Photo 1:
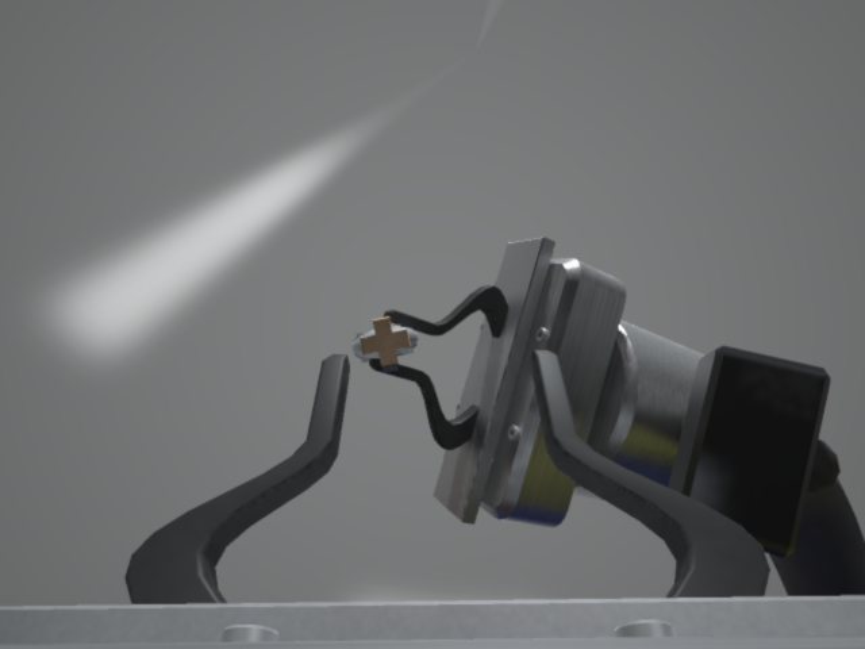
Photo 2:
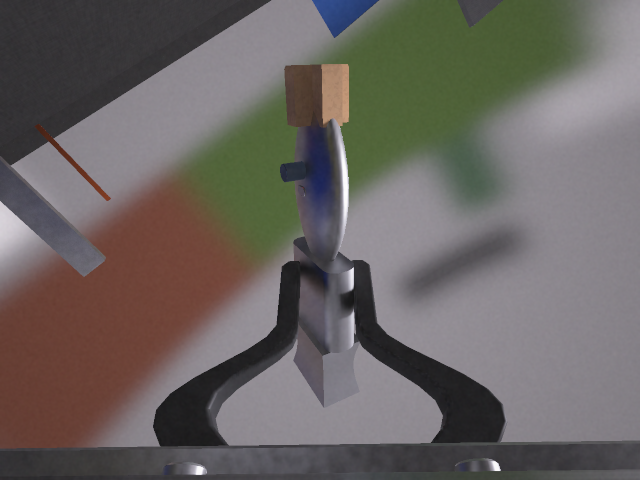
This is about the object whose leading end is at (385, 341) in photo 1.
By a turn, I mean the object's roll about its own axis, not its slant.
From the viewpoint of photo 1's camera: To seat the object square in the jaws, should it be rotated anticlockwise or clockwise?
Clockwise
